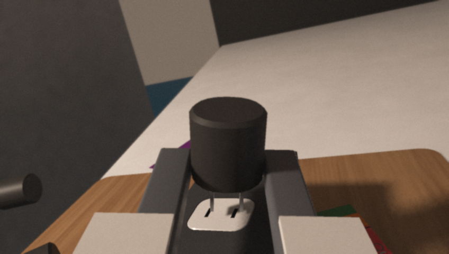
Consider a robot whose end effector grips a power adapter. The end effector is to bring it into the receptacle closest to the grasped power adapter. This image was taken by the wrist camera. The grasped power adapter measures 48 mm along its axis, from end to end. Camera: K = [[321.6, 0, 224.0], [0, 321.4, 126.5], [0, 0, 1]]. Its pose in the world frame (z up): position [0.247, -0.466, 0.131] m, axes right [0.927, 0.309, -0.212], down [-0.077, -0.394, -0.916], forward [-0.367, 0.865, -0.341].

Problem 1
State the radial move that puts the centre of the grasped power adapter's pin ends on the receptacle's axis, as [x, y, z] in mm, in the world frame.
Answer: [-3.5, 0.4, 0.0]
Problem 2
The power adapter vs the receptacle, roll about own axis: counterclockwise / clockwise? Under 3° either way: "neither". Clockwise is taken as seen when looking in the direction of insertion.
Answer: Counterclockwise
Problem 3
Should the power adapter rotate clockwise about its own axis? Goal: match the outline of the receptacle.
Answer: Yes
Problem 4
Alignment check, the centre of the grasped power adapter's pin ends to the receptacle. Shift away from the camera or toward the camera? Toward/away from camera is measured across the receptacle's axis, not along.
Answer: Away
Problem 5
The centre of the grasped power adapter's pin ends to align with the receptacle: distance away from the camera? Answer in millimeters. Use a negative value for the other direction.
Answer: 1.9
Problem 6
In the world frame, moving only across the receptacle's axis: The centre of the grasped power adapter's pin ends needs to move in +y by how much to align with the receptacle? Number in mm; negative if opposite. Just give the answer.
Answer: 0.4
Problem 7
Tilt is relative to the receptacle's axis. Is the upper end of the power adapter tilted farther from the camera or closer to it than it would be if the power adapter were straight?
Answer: closer
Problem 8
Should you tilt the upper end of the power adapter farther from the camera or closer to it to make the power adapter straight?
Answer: farther
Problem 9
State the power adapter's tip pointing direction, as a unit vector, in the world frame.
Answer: [-0.24, 0.04, -0.97]
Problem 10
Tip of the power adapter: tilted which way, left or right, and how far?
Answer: 11.6° to the left
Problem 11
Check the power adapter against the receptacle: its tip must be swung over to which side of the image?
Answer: Right
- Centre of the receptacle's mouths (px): (221, 212)
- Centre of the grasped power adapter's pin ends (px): (226, 207)
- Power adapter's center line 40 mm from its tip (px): (227, 126)
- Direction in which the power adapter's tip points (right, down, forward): [-0.01, 0.89, 0.45]
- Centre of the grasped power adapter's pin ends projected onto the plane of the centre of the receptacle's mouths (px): (228, 213)
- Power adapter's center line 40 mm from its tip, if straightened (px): (205, 124)
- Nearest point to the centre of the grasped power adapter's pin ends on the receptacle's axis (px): (219, 206)
